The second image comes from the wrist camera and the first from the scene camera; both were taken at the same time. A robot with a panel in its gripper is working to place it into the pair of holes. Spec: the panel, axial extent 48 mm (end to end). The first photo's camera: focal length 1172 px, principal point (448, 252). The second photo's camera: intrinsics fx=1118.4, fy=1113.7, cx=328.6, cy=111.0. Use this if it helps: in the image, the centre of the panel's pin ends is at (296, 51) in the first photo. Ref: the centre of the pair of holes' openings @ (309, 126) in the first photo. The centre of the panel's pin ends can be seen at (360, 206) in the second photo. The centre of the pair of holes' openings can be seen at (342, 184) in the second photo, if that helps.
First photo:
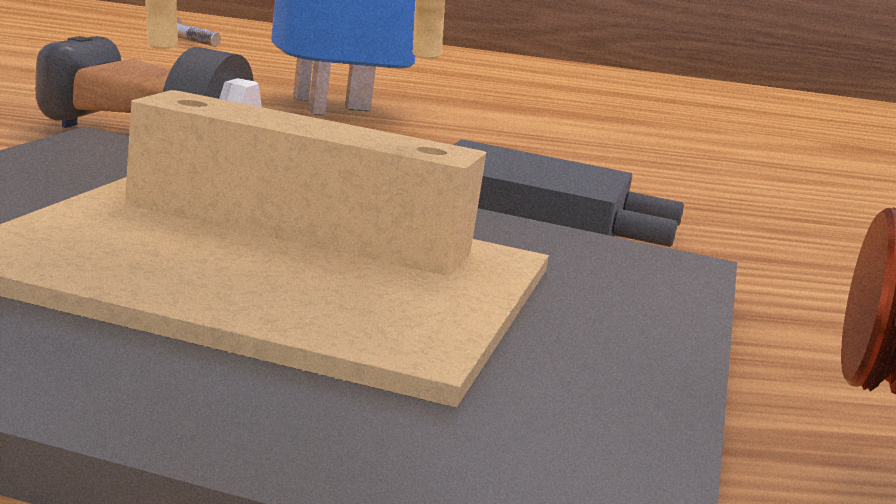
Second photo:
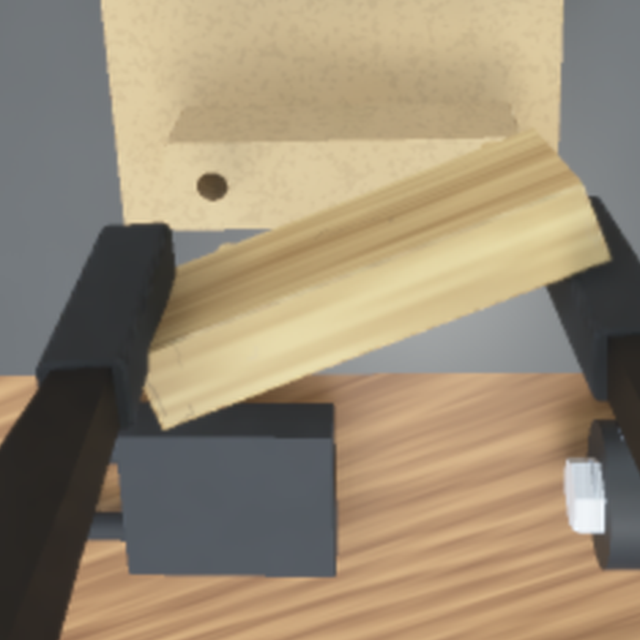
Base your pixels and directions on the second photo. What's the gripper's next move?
Swing the panel's back end 9.1° away from the viewer, pivoting on its leading end. Twist it 20.3° clockwise, as seen from its back end. Move the panel 3.2 mm to the left and 2.0 mm away from the viewer. Then guide it straight in.

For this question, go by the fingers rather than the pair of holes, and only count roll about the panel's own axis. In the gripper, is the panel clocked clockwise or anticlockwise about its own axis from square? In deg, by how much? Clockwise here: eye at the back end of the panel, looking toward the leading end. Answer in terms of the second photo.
18.5° anticlockwise

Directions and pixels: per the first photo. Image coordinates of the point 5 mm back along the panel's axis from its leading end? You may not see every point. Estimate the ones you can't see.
(296, 23)

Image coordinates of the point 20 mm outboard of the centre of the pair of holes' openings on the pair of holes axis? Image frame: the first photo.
(321, 14)

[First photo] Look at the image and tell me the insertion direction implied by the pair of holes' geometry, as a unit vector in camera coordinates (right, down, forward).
[-0.14, 0.95, 0.29]

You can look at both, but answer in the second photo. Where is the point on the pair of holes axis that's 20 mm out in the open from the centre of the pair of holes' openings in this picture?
(338, 234)

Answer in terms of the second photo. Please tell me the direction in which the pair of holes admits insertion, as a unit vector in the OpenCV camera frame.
[0.04, -0.33, 0.94]

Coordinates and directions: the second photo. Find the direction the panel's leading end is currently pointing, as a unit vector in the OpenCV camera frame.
[0.01, -0.18, 0.98]

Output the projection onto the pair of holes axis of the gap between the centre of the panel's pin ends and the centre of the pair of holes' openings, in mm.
13.2

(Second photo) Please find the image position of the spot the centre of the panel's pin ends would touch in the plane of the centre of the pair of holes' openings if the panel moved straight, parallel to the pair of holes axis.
(361, 175)

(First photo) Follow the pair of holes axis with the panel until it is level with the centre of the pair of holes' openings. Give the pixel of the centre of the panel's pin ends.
(288, 124)
